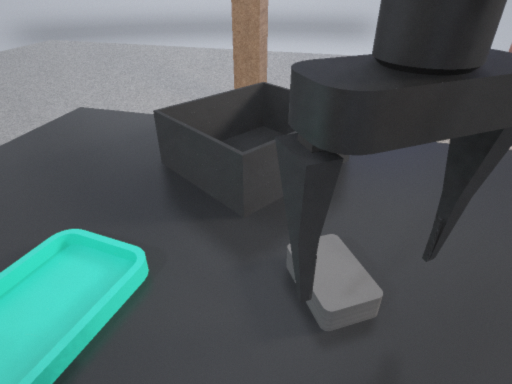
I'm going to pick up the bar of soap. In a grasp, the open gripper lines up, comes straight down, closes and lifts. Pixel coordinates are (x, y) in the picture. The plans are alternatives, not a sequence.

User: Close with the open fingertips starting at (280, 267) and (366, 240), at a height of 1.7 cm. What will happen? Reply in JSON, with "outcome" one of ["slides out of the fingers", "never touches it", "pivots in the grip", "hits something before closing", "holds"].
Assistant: {"outcome": "holds"}

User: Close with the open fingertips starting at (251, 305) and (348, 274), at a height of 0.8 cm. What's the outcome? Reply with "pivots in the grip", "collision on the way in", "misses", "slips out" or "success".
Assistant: collision on the way in

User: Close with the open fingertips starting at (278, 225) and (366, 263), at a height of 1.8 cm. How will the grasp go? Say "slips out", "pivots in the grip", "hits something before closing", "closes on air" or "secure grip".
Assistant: slips out

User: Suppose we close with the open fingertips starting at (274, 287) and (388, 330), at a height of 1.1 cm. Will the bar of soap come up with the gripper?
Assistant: No

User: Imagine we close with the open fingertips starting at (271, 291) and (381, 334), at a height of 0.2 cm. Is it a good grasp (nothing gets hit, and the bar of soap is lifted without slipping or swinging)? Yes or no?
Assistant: No

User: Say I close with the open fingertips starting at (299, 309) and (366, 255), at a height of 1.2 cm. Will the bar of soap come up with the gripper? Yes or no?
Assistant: Yes

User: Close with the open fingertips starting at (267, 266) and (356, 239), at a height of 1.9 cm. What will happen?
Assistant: It's held firmly, and lifts cleanly.

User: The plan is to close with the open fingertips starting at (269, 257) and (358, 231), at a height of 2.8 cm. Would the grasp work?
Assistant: No

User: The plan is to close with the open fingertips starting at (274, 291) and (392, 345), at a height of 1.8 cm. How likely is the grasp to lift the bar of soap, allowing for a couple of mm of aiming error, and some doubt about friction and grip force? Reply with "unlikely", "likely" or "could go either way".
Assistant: unlikely

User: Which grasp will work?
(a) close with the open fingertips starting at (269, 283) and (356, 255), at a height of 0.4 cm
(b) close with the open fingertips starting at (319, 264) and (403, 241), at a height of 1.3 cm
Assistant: (a)
